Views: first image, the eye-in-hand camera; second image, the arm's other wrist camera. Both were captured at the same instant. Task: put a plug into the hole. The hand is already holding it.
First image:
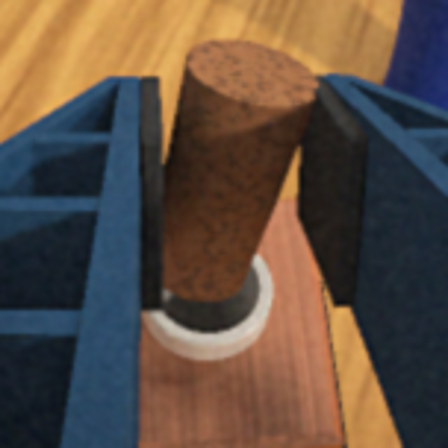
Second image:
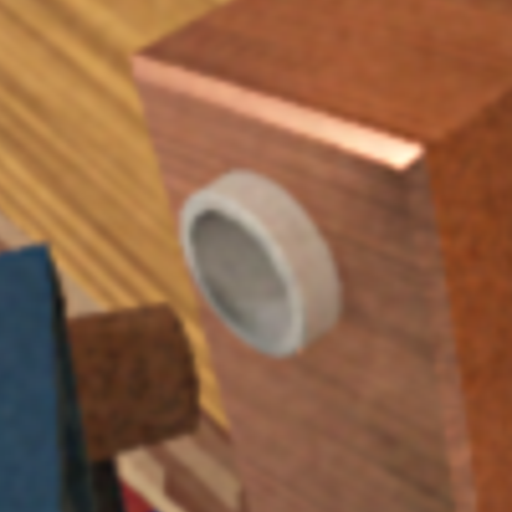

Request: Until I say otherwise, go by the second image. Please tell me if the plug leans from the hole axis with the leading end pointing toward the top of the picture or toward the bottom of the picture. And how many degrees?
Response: 20° down
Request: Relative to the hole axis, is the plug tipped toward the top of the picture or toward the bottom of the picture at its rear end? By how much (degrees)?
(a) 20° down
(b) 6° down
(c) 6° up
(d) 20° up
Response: d
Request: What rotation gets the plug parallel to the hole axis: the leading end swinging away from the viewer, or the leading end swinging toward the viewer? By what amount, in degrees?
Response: 7° away
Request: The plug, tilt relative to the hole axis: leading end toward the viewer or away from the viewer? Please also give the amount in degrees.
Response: 7° toward
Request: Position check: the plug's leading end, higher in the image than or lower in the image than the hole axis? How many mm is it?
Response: 3.7 mm lower
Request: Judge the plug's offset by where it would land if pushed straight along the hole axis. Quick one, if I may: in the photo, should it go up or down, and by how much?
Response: Up, 3.7 mm
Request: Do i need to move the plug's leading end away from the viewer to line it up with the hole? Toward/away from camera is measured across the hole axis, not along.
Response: Yes
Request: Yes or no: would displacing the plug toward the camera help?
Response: No
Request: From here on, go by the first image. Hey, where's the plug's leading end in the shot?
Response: [196, 267]
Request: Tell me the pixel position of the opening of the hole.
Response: [207, 286]
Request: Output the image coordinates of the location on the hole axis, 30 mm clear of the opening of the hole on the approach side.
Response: [221, 147]
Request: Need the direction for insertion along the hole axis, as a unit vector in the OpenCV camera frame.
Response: [0.03, 0.66, 0.75]
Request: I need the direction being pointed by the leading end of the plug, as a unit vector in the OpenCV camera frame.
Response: [-0.17, 0.85, 0.49]
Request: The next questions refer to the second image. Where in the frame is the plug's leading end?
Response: [177, 368]
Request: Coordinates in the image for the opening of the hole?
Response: [239, 277]
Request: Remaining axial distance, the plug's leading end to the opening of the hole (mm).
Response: 10.9 mm
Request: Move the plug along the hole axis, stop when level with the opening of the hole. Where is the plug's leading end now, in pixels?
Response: [267, 307]
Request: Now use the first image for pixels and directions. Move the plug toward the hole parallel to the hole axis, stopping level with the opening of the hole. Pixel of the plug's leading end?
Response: [192, 308]
